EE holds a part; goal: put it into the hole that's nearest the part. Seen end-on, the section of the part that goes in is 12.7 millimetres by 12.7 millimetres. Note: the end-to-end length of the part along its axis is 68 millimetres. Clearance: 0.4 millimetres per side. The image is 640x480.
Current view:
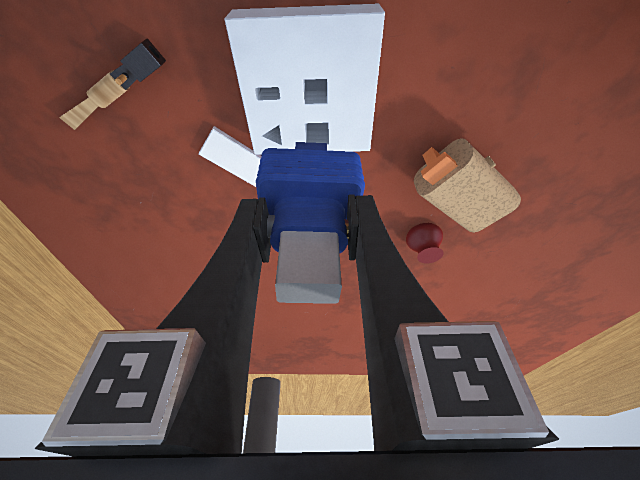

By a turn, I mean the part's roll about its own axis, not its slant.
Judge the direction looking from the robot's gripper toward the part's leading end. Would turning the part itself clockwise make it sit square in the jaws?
no
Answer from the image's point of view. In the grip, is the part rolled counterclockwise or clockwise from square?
clockwise
